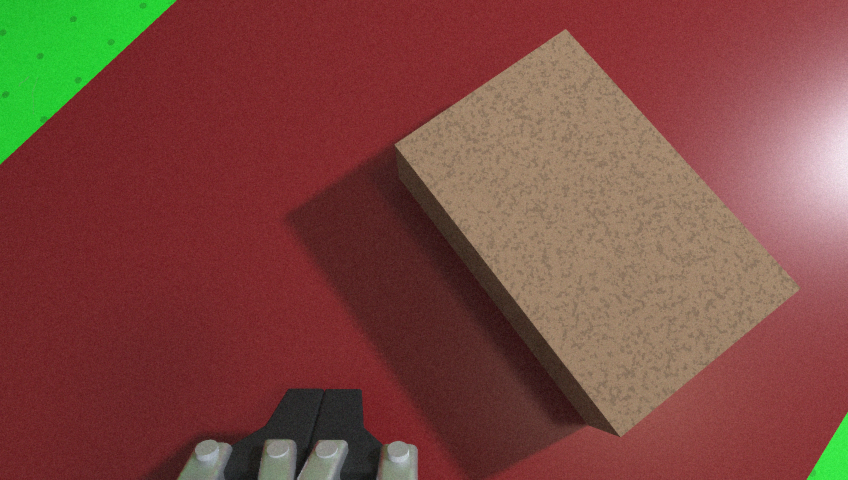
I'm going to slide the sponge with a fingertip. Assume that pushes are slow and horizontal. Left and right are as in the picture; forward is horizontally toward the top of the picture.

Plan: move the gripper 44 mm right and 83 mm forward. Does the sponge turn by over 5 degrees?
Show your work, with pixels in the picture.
The push goes from (326, 412) to (485, 120).
In the picture, it goes mostly up.
The center of mass is at (576, 226). Projected to the push's height, it's at (580, 223).
The push's line passes left of the center of mass.
Pushing up, left of the center of mass, turns it clockwise.
Answer: Yes
